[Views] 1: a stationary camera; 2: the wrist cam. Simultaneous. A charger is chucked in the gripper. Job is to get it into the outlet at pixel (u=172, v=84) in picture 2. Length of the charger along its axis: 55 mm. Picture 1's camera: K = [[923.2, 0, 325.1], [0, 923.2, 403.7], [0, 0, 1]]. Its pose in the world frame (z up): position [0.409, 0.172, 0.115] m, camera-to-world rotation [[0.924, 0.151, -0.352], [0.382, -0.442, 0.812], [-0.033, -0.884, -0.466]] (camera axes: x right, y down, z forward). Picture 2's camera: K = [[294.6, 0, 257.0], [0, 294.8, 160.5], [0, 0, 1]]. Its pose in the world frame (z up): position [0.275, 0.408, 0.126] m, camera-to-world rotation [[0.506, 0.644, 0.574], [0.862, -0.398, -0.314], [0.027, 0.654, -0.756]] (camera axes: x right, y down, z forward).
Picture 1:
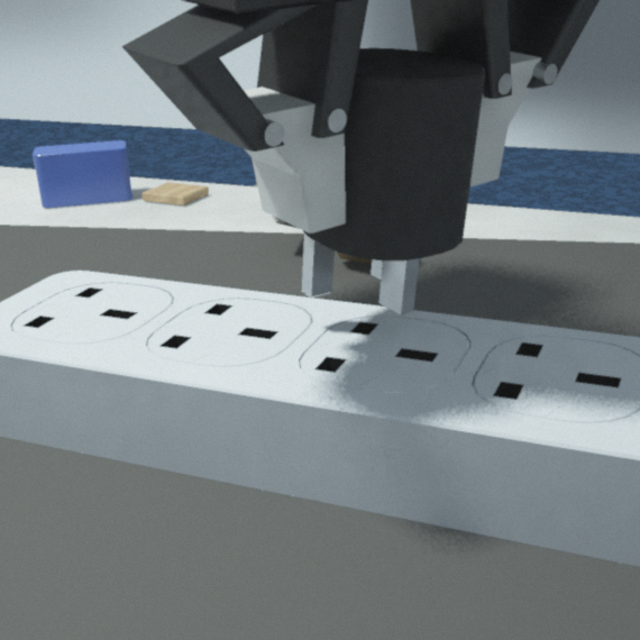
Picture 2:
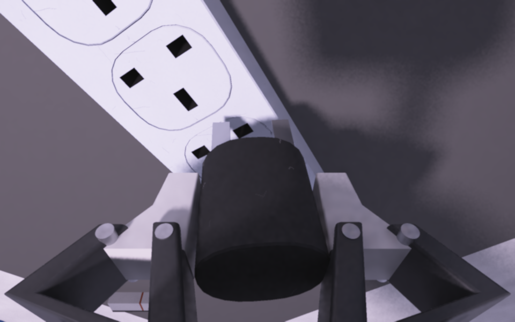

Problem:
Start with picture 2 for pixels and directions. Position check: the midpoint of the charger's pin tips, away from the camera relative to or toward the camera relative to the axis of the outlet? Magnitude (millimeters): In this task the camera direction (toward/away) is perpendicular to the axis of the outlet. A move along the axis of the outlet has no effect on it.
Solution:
away, 15.0 mm

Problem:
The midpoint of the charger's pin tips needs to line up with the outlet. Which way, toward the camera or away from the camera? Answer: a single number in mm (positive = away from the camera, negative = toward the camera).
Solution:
-15.0

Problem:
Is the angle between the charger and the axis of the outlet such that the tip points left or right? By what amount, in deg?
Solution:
left, 4°

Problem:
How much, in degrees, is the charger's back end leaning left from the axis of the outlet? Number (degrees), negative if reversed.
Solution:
-4

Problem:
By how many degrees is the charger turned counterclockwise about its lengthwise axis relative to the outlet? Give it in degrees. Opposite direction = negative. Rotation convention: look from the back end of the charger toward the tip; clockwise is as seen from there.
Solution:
-30

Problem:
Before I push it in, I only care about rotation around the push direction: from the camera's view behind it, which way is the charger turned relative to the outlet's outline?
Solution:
Clockwise
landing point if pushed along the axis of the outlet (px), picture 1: (376, 325)
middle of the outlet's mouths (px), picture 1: (231, 329)
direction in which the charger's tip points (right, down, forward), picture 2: [-0.08, -0.71, 0.70]

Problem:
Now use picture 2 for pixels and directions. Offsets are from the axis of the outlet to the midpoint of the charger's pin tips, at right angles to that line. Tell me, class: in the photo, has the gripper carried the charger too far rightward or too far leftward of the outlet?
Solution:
It has carried it too far rightward.

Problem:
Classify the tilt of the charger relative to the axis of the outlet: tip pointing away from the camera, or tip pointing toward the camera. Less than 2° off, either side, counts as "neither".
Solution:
toward
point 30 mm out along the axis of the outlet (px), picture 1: (220, 211)
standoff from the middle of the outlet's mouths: 7.4 mm
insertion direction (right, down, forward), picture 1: [0.03, 0.88, 0.47]
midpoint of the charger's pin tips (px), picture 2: (250, 142)
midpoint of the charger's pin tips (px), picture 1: (375, 297)
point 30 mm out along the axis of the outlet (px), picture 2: (153, 131)
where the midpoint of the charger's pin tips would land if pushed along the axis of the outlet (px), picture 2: (250, 132)
